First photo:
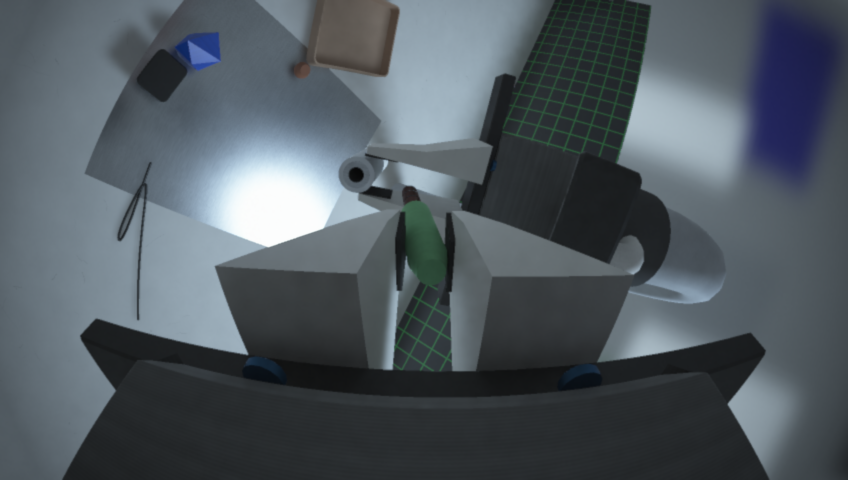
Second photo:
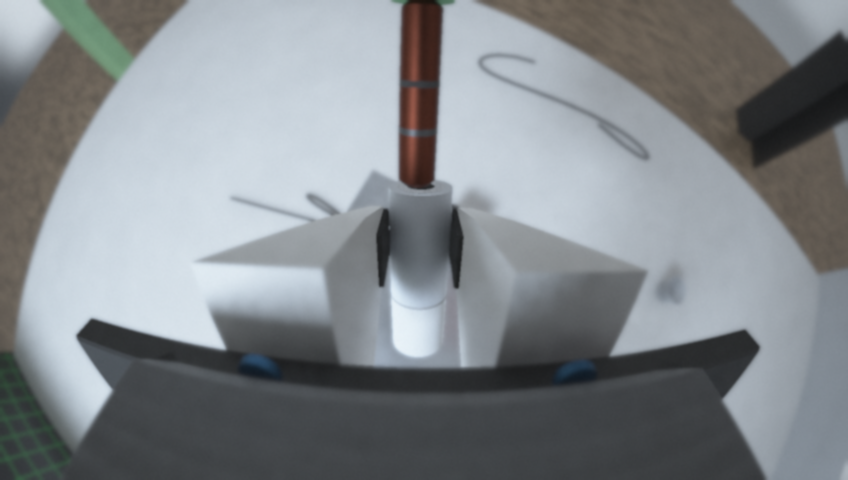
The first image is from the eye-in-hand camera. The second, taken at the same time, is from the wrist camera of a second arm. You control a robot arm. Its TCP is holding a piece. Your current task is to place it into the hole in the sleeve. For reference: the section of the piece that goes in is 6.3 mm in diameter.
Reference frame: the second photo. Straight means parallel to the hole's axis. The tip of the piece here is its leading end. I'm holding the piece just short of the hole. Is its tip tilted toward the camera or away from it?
Away from the camera.
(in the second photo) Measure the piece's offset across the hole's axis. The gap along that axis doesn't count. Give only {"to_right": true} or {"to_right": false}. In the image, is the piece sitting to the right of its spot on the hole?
{"to_right": false}
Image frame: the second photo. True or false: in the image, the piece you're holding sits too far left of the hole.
True
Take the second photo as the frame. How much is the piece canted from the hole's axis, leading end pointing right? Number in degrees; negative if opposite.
-1
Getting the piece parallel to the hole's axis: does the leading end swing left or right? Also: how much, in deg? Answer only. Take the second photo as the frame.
right, 1°
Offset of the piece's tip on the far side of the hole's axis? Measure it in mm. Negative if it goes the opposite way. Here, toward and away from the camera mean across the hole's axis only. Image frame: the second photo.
-24.2
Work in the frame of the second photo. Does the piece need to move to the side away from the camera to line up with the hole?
Yes
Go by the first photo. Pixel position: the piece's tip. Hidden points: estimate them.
x=409, y=192
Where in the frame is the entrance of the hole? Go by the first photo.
x=356, y=174
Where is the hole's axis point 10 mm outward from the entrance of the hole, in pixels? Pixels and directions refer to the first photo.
x=351, y=179
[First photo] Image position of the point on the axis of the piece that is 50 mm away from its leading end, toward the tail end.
x=422, y=238
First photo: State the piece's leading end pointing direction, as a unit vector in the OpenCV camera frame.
[-0.11, -0.38, 0.92]
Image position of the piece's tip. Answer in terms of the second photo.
x=416, y=182
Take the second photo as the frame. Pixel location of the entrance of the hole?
x=420, y=186
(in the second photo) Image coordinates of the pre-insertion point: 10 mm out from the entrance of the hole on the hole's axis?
x=421, y=146
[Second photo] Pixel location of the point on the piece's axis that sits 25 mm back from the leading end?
x=421, y=32
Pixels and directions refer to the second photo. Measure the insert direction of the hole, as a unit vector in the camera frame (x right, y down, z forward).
[-0.02, 0.90, 0.43]
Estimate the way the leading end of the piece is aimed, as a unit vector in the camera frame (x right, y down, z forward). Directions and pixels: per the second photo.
[-0.04, 0.84, 0.54]
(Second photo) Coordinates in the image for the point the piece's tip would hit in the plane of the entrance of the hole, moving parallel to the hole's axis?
x=415, y=223
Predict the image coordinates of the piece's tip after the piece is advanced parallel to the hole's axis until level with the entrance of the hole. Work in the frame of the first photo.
x=410, y=188
